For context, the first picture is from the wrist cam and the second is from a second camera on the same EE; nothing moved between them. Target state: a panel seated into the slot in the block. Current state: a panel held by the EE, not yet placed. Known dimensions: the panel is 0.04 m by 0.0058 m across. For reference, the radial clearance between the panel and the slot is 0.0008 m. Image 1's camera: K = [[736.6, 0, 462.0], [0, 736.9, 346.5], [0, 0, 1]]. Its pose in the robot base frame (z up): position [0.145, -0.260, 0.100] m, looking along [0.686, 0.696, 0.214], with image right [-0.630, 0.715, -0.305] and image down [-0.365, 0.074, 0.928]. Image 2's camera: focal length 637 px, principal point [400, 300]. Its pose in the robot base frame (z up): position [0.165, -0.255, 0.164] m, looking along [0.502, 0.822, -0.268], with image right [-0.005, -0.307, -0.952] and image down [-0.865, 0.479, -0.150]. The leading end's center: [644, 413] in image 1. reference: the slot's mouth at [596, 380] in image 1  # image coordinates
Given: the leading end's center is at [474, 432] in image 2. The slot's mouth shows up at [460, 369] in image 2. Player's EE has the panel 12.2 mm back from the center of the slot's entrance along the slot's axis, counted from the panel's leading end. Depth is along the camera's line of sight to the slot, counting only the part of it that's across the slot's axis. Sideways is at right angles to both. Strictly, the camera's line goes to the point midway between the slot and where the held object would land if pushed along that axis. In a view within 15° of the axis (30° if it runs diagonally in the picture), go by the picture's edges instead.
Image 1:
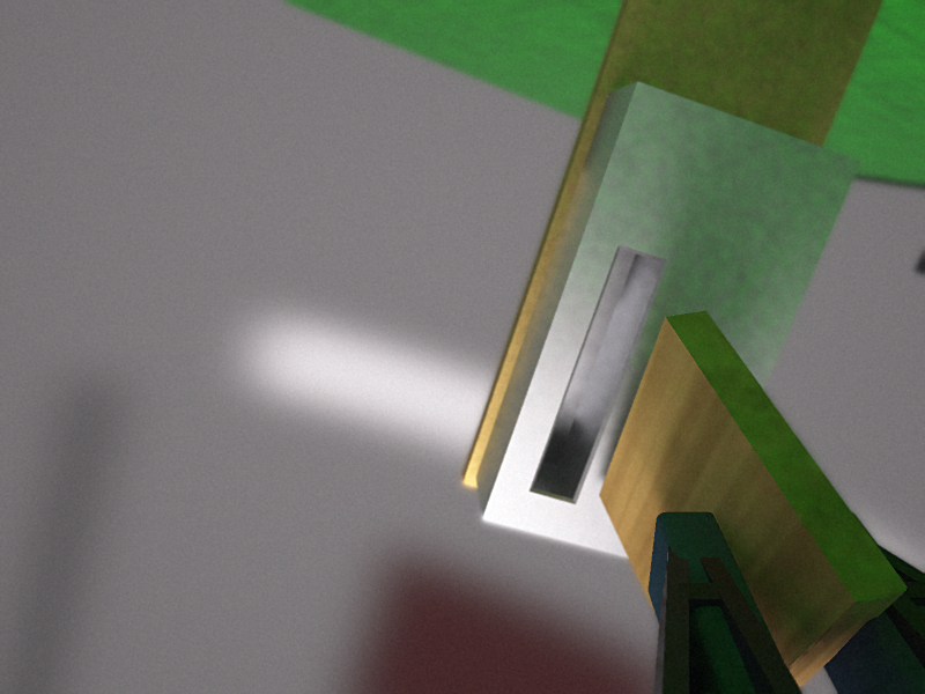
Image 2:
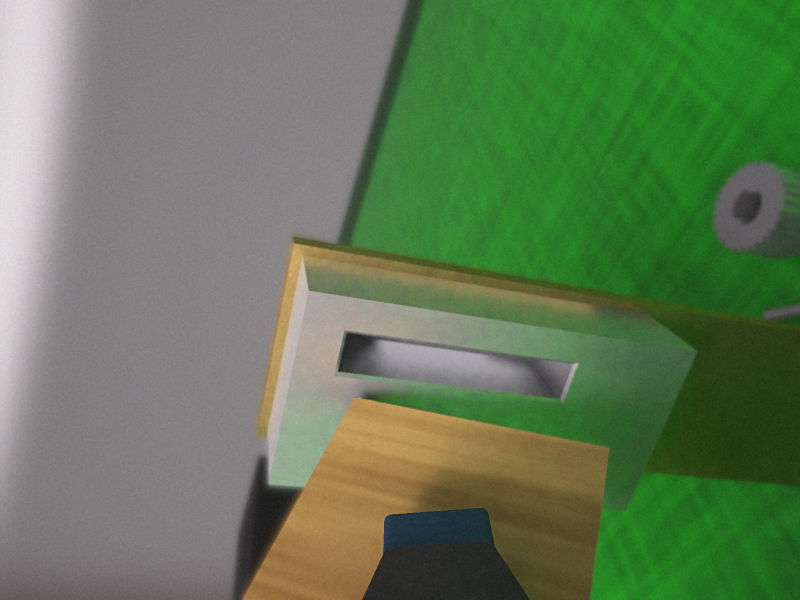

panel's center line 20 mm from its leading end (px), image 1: [713, 534]
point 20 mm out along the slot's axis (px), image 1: [630, 422]
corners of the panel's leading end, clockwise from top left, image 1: [664, 315], [705, 309], [630, 487], [598, 494]
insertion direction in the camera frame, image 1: [-0.05, -0.24, 0.97]
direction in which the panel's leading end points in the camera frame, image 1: [-0.27, -0.70, 0.66]
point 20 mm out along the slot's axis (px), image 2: [500, 436]
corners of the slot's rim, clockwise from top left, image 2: [347, 333], [574, 365], [561, 400], [337, 373]
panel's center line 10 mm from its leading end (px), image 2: [456, 483]
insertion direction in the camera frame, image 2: [-0.19, -0.38, 0.90]
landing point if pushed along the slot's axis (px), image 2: [453, 392]
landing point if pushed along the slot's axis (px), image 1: [622, 388]
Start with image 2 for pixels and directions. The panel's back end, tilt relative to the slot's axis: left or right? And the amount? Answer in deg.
left, 35°
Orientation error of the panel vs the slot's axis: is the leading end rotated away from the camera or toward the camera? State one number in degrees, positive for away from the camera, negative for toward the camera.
0
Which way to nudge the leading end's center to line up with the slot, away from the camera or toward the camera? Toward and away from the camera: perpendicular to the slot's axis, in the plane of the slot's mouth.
toward
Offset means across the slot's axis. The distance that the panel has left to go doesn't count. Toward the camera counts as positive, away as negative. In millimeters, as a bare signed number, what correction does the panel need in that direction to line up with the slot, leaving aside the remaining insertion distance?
3.4
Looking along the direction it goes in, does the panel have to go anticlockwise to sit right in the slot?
No
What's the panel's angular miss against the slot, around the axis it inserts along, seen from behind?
19 degrees counterclockwise
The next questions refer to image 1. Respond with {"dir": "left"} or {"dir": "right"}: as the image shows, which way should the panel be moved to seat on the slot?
{"dir": "left"}
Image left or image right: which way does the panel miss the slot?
Image right
